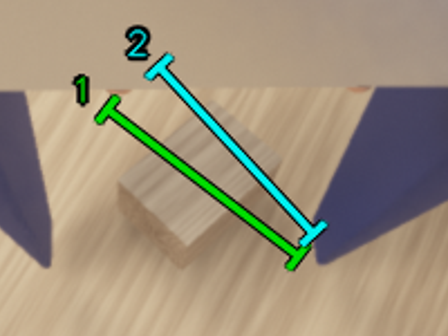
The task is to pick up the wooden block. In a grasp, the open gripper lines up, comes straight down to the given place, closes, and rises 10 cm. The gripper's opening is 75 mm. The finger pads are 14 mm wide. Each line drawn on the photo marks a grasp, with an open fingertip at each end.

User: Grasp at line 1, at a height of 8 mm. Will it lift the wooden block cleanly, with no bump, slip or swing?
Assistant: Yes
